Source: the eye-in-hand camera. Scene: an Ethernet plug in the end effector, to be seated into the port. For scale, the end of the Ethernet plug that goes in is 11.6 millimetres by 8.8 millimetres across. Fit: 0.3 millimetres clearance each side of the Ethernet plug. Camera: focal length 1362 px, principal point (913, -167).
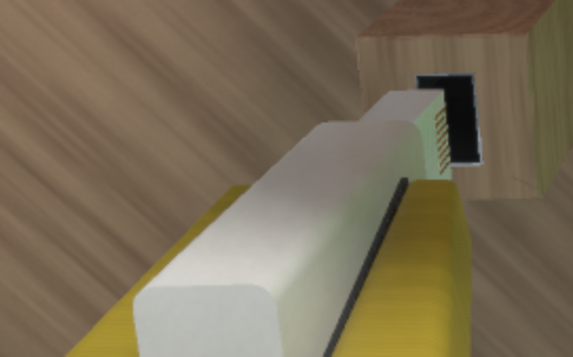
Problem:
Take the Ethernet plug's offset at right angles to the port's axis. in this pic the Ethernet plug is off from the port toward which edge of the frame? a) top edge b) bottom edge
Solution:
a

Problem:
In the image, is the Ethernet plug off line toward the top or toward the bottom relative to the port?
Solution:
Toward the top
